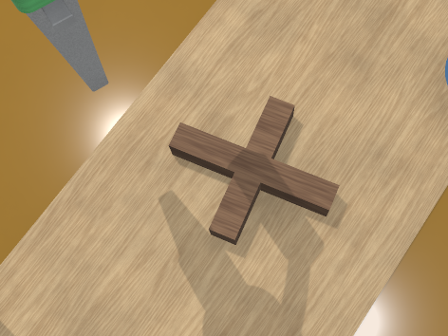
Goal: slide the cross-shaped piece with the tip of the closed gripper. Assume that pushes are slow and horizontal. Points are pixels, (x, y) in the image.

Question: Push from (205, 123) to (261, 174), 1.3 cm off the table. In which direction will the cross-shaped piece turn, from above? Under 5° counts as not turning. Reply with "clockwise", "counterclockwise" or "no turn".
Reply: no turn
